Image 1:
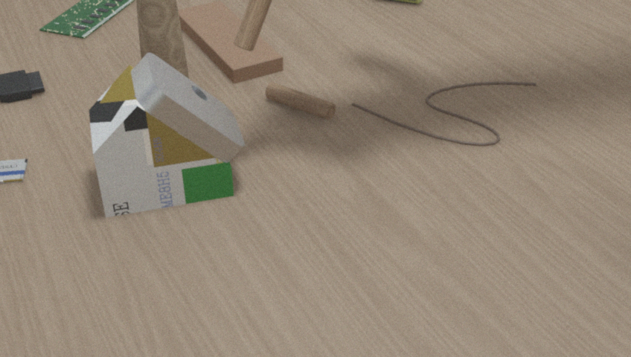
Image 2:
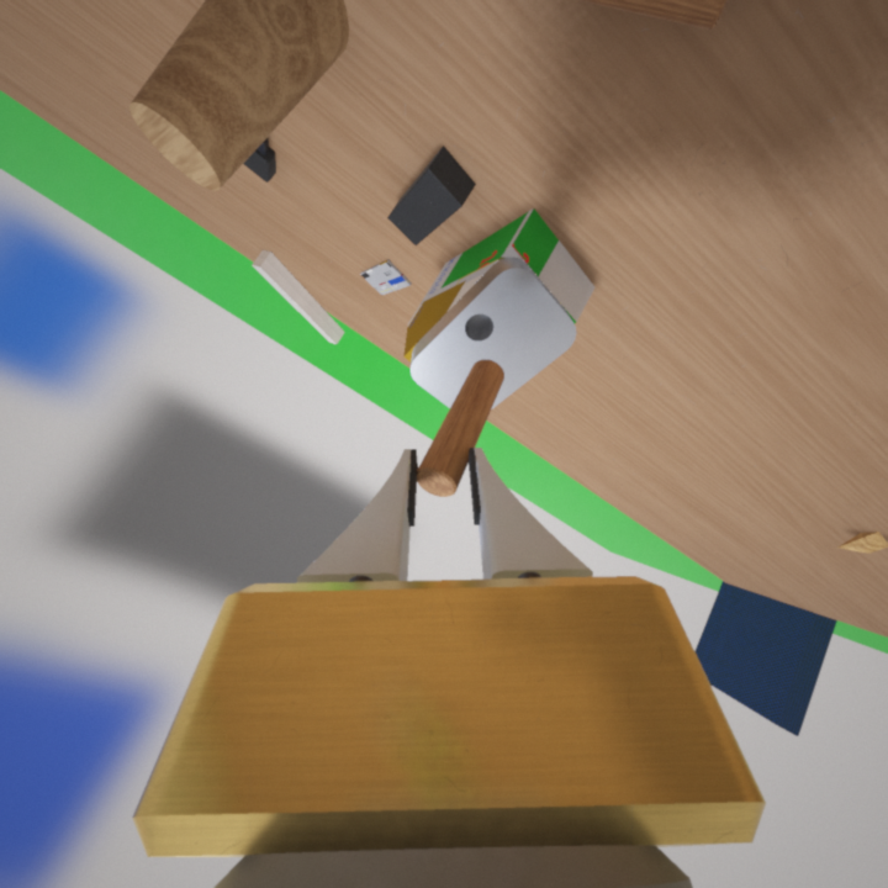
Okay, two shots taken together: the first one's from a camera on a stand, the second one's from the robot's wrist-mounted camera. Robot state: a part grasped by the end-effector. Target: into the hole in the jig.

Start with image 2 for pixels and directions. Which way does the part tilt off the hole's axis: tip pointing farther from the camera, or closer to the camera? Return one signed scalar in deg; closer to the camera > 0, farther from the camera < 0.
1
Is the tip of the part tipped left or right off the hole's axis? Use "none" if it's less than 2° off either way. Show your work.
Tip at (488, 372)
50 mm back along its center line: (447, 457)
If it were straight, that would be at (504, 453)
The difference has a component of 56.4 px left
At about 2.96 px/mm, that's 56.4 / 2.96 = 19.1 mm
Its tail end leans asin(19.1 / 50) = 22° that way, so its tip points right
So: right
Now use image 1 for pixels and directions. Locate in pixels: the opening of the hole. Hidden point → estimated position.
(199, 93)
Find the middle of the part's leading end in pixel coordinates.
(243, 47)
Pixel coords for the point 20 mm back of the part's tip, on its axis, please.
(253, 20)
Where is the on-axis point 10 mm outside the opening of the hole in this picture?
(208, 83)
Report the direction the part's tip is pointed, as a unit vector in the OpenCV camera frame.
[-0.37, 0.89, 0.27]
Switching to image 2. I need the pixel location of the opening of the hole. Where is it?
(479, 327)
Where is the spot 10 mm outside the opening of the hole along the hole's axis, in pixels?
(480, 336)
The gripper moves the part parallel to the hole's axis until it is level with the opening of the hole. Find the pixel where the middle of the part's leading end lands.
(479, 326)
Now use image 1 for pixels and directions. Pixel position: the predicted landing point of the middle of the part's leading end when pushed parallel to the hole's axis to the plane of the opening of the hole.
(200, 93)
